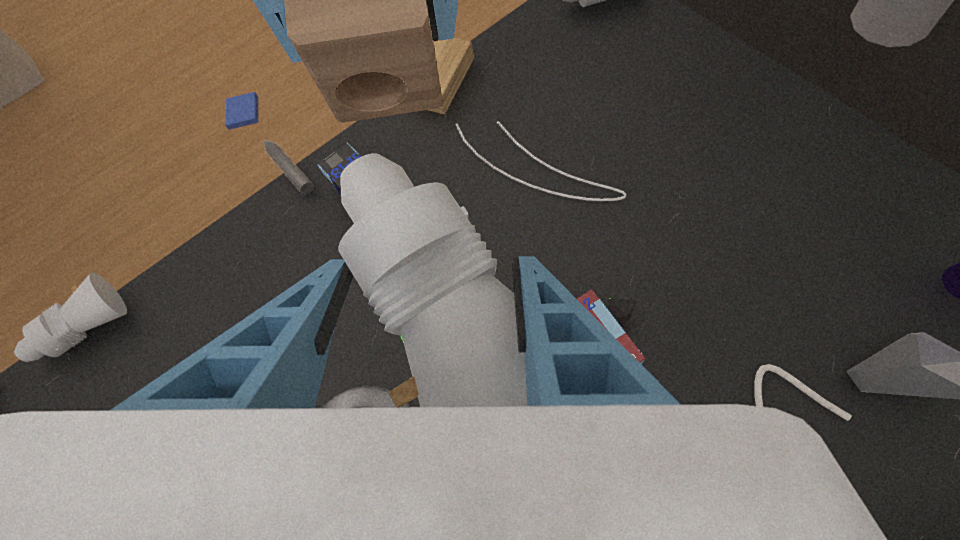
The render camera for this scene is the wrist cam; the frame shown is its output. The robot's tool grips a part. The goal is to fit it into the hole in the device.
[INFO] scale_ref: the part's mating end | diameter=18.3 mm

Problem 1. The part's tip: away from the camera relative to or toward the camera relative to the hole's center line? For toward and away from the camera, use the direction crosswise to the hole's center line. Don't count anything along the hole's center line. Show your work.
Tip at [361, 168], hole at [372, 93]
Gap along the axis ≈ 22.7 mm
Pushed straight in, it lands at [352, 91]
Its miss has a component of 2.8 px toward the camera
Scale that way ≈ 2.01 px/mm
Offset = 2.8 / 2.01 = 1.4 mm
=> Toward
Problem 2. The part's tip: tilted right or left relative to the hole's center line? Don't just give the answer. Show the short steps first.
Tip at [361, 168]
50 mm back along its center line: [462, 328]
If it were straight, that would be at [383, 358]
The difference has a component of 82.1 px right
At about 4.08 px/mm, that's 82.1 / 4.08 = 20.1 mm
Its tail end leans asin(20.1 / 50) = 24° that way, so its tip points left
=> Left
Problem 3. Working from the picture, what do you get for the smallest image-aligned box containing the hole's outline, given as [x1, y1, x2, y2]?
[336, 73, 406, 110]
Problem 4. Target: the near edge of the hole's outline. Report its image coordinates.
[370, 72]
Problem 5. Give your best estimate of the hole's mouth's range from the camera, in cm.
15.9 cm
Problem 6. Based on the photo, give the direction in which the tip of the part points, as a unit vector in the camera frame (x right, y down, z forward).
[-0.54, -0.83, 0.16]
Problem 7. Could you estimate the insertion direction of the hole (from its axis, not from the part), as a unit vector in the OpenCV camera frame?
[-0.15, -0.97, 0.21]
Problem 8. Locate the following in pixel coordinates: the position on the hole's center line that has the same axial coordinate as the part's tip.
[381, 169]
